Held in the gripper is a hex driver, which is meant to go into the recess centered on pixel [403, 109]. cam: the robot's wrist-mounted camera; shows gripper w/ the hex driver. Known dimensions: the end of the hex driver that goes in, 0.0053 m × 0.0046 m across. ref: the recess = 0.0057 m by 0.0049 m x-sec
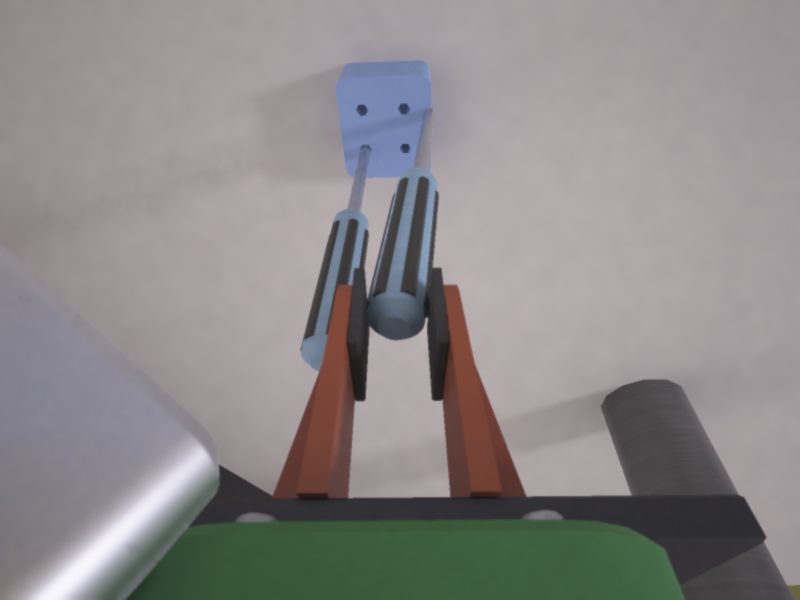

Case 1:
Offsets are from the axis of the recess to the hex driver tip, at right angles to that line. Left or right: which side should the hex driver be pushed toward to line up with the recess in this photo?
left
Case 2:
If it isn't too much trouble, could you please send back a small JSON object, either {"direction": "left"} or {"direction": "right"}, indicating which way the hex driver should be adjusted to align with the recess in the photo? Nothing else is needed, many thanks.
{"direction": "left"}
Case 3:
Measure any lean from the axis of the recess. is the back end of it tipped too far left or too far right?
left
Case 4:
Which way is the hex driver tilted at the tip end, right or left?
Right
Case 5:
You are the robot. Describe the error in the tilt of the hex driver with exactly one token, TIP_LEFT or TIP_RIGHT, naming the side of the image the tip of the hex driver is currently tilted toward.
TIP_RIGHT
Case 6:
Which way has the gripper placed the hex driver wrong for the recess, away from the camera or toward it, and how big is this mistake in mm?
Away from the camera, 1.8 mm.
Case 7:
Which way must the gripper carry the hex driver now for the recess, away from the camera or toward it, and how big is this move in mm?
Toward the camera, 1.8 mm.
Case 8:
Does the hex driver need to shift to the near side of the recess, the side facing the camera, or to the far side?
near
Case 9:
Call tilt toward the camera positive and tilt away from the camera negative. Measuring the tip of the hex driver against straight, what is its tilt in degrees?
-1.9°
